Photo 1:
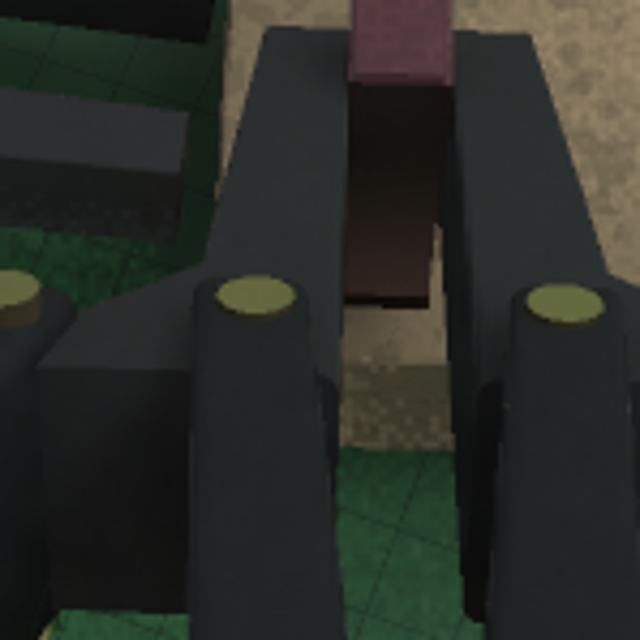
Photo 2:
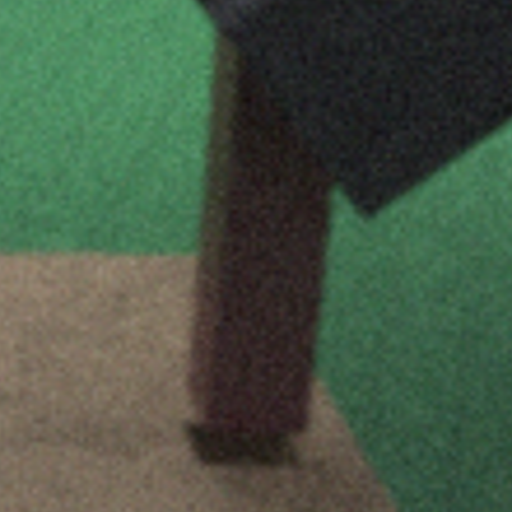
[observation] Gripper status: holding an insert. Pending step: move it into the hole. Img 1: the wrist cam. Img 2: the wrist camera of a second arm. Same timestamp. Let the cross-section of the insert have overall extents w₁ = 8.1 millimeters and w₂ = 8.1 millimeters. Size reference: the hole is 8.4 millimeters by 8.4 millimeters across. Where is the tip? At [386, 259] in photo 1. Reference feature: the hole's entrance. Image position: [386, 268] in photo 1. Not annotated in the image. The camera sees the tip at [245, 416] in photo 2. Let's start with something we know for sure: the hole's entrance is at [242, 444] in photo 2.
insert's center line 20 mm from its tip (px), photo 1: [392, 171]
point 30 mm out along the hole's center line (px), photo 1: [393, 132]
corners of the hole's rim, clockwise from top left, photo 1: [345, 228], [429, 230], [428, 309], [343, 307]
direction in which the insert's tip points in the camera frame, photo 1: [0.06, 0.37, 0.93]
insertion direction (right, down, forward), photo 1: [0.06, 0.37, 0.93]
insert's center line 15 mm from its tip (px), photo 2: [263, 234]
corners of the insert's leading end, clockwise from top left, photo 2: [193, 398], [278, 400], [298, 435], [210, 433]
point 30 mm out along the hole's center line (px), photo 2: [277, 73]
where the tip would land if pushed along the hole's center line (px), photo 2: [242, 444]
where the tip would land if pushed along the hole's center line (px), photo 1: [386, 268]
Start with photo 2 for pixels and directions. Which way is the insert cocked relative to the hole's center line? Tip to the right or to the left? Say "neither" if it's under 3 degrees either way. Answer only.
neither
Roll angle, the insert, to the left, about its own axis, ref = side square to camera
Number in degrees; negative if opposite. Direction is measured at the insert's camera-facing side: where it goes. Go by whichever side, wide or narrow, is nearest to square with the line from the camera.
-14
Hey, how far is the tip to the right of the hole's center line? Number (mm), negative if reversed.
0.0
